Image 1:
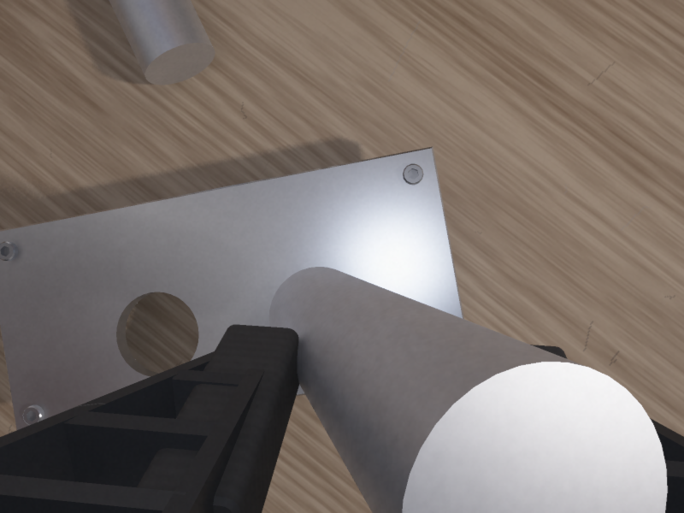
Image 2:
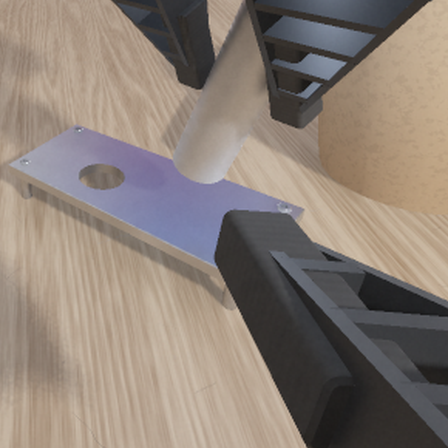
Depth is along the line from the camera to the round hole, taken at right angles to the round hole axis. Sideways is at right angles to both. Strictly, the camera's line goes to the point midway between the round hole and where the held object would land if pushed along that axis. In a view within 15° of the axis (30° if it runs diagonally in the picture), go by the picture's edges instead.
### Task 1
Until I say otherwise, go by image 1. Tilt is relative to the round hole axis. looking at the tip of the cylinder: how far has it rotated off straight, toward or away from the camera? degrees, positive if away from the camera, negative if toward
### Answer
+16°

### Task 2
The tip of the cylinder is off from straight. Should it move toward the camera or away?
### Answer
toward

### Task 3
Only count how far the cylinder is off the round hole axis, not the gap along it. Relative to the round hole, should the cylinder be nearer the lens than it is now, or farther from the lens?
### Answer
Farther

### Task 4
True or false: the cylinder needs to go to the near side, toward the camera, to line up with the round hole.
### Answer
False

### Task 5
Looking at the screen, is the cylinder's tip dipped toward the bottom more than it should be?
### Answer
No
